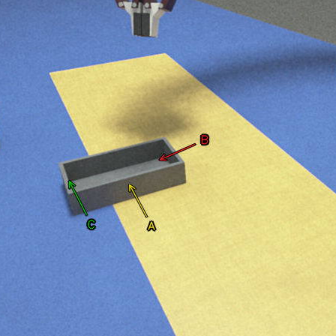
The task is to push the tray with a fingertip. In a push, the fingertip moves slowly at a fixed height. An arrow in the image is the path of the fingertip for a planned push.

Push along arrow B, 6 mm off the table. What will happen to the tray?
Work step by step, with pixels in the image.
The push goes from (195, 144) to (160, 159).
In the image, it goes mostly left.
The center of mass is at (123, 176).
The push's line passes through the center of mass.
Pushing left, through the center of mass, slides it with almost no turn.
Answer: It slides along with almost no turn.
